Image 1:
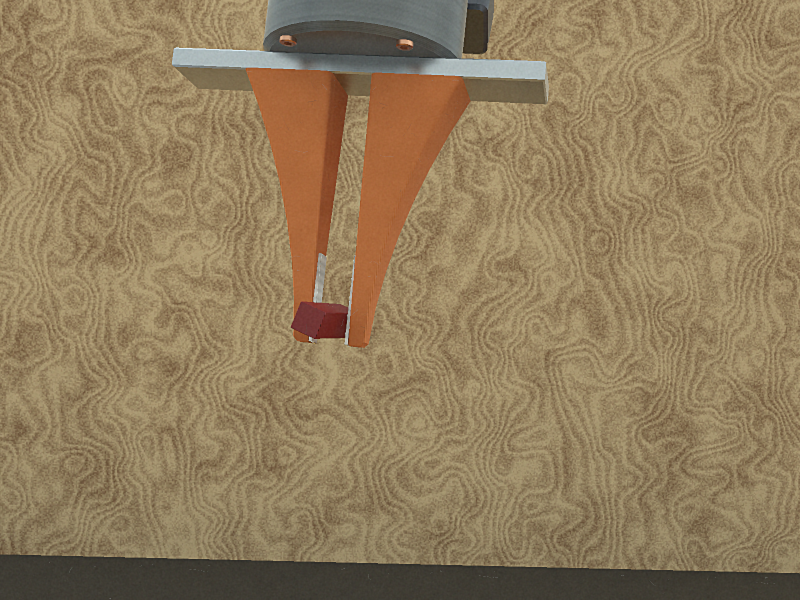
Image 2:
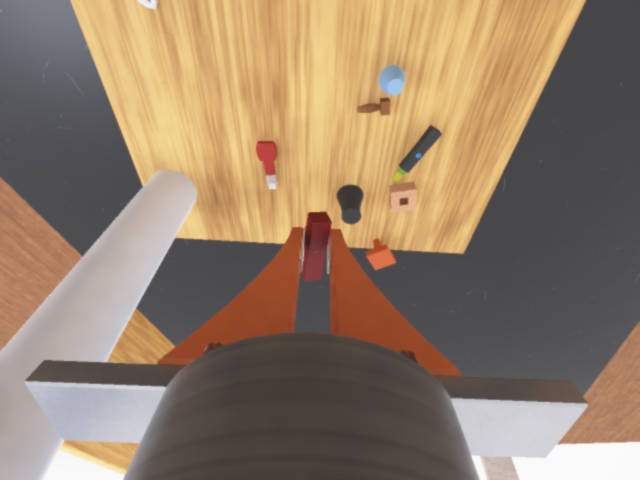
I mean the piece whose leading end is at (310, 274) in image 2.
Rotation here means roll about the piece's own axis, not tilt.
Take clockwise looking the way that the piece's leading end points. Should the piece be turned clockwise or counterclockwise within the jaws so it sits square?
Clockwise
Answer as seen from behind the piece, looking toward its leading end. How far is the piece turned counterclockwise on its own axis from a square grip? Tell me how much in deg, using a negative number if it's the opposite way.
+18
